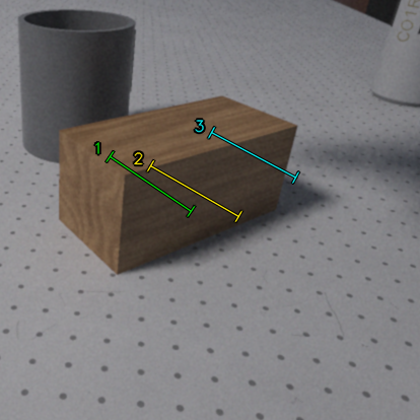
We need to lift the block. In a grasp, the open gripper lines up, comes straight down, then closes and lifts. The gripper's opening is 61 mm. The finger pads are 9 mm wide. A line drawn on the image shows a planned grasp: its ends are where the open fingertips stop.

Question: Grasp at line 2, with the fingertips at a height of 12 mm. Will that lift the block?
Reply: Yes.
